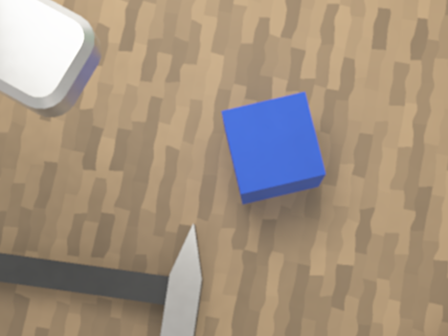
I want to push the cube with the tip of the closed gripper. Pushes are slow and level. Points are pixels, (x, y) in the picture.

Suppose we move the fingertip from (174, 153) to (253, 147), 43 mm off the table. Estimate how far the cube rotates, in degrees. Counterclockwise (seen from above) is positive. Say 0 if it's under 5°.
0
